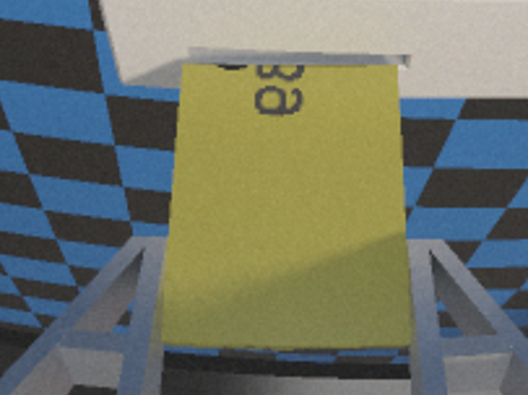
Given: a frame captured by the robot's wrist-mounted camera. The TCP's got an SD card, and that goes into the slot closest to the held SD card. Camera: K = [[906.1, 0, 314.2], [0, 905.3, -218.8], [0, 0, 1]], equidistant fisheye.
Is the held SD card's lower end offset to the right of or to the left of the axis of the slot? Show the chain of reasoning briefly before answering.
Leading end at (289, 68), slot at (297, 59)
Gap along the axis ≈ 0.5 mm
Pushed straight in, it lands at (290, 65)
Its miss has a component of 6.8 px to the left
Scale that way ≈ 8.92 px/mm
Offset = 6.8 / 8.92 = 0.8 mm
Answer: Left
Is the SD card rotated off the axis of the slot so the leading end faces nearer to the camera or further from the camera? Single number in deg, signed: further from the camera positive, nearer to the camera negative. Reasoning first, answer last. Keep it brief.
Leading end at (289, 68)
30 mm back along its center line: (286, 330)
If it were straight, that would be at (278, 325)
The difference has a component of 5.2 px further from the camera
At about 2.5 px/mm, that's 5.2 / 2.5 = 2.1 mm
Its back end leans asin(2.1 / 30) = 4° that way, so its leading end points nearer to the camera
Answer: -4
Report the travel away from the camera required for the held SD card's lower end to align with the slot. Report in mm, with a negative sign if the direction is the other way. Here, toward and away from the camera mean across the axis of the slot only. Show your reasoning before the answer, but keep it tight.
Leading end at (289, 68), slot at (297, 59)
Gap along the axis ≈ 0.5 mm
Pushed straight in, it lands at (290, 65)
Its miss has a component of 5.4 px further from the camera
Scale that way ≈ 4.6 px/mm
Offset = 5.4 / 4.6 = 1.2 mm
Answer: -1.2
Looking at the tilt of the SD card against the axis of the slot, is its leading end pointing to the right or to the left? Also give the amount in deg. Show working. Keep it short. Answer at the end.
Leading end at (289, 68)
30 mm back along its center line: (286, 330)
If it were straight, that would be at (278, 325)
The difference has a component of 7.7 px to the right
At about 10.41 px/mm, that's 7.7 / 10.41 = 0.7 mm
Its back end leans asin(0.7 / 30) = 1° that way, so its leading end points to the left
Answer: Left, 1 degree
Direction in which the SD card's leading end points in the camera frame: [0.00, -0.70, 0.71]
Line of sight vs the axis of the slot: 58 degrees
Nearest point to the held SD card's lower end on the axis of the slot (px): (296, 63)
